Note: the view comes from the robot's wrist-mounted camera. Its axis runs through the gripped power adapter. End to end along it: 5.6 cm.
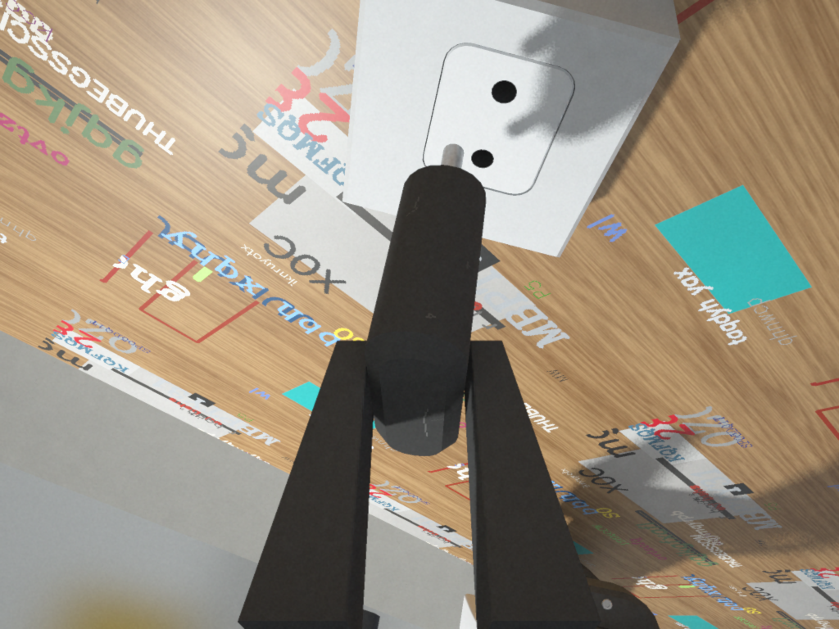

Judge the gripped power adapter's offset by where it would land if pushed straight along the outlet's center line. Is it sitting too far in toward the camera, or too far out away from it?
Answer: Too far out away from it
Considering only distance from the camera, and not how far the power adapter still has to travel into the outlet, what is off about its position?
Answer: It is too far from the camera
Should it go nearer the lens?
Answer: Yes
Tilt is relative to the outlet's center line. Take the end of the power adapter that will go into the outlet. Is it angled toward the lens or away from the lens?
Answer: Toward the lens
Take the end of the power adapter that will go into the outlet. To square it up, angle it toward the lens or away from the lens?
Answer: Away from the lens
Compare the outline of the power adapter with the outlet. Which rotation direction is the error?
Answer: Counterclockwise
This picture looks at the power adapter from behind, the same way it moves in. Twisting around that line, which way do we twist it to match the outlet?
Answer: Clockwise.
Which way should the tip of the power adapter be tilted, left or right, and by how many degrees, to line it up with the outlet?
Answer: Right, 2 degrees
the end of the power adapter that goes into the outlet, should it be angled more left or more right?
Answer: right
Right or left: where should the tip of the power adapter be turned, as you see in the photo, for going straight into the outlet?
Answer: right
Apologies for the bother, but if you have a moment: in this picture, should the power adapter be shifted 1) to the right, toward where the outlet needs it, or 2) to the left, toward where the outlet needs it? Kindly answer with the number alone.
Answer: 1
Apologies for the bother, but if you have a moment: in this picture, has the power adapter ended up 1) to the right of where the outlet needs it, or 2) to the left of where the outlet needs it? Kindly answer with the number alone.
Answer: 2
